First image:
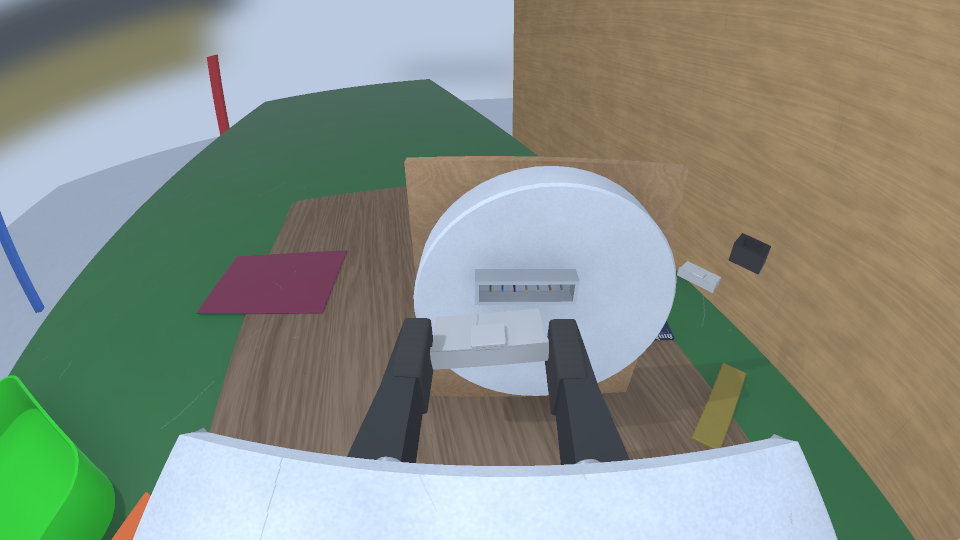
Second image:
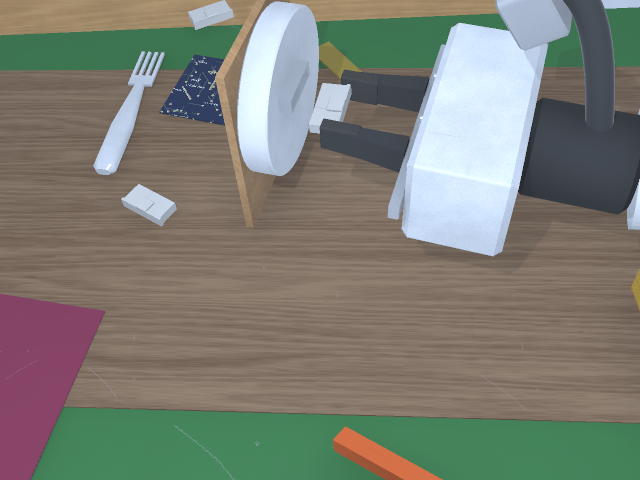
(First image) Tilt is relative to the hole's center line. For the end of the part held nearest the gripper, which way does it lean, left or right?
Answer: right

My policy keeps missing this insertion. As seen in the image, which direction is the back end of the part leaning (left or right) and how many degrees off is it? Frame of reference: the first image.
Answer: Right, 2 degrees

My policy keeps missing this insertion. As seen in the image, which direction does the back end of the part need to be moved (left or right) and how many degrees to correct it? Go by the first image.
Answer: Left, 2 degrees

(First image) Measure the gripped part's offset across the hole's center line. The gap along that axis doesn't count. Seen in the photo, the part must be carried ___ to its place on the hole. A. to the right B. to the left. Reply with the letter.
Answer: A

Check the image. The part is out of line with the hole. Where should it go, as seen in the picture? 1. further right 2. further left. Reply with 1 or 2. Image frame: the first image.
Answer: 1

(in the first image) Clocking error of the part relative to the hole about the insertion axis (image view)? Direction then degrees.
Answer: CCW 5 deg

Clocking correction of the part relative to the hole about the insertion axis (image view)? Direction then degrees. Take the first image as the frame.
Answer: CW 5 deg

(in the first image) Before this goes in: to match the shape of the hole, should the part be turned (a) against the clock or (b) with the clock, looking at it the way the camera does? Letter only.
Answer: b

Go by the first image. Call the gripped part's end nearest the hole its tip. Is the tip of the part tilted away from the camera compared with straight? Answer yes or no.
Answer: yes

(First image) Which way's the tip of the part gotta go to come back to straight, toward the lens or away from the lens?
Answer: Toward

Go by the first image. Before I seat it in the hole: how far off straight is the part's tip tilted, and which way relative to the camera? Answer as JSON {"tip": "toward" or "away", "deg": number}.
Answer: {"tip": "away", "deg": 3}

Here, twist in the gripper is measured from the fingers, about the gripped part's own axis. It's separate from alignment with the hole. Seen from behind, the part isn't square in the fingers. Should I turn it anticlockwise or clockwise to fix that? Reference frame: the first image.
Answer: clockwise

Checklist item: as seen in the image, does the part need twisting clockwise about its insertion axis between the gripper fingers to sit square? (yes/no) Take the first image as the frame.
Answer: Yes

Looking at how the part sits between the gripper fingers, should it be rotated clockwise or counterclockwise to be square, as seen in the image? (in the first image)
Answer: Clockwise
